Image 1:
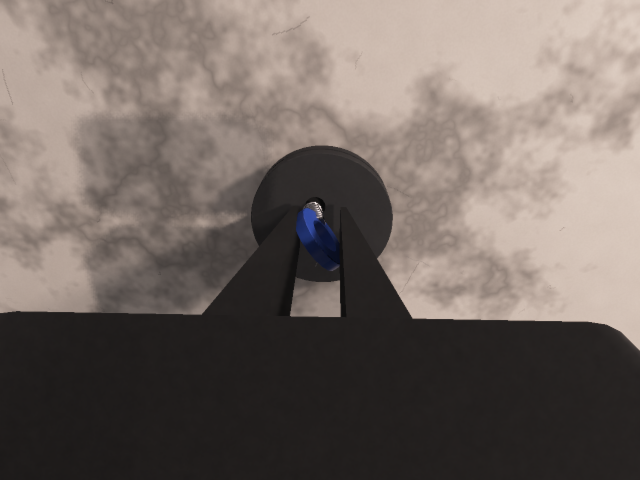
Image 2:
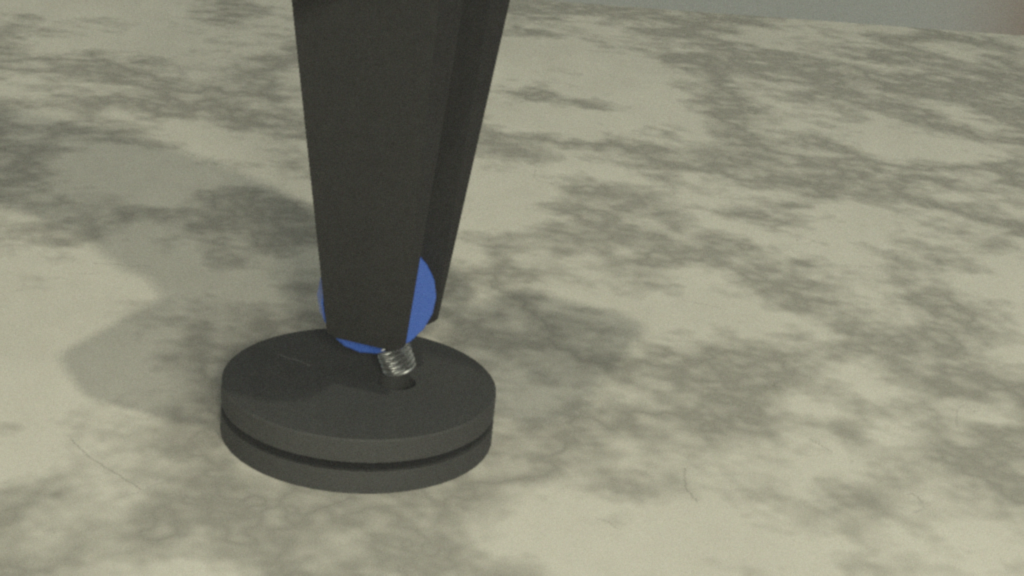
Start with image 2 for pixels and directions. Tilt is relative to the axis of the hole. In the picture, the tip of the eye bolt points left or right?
right

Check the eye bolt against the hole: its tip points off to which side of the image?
Right

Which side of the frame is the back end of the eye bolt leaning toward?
Left

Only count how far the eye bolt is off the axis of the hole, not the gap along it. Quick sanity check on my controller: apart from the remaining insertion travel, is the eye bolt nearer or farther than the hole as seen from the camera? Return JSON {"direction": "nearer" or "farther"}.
{"direction": "farther"}

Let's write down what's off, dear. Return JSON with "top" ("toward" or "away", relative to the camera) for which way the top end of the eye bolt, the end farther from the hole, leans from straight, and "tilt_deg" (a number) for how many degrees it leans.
{"top": "toward", "tilt_deg": 6}

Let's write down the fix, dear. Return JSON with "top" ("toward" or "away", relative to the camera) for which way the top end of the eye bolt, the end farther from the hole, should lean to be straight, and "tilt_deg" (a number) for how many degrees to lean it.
{"top": "away", "tilt_deg": 6}

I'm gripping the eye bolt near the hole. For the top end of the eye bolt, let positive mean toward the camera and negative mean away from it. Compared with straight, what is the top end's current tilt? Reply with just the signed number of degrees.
6
